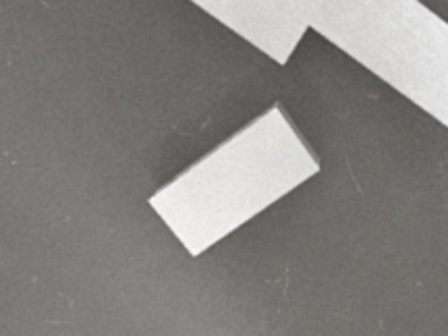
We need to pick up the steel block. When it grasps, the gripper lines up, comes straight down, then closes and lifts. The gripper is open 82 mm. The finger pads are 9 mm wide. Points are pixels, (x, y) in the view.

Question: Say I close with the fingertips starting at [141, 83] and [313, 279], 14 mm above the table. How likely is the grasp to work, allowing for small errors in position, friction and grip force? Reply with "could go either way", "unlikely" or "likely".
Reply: could go either way
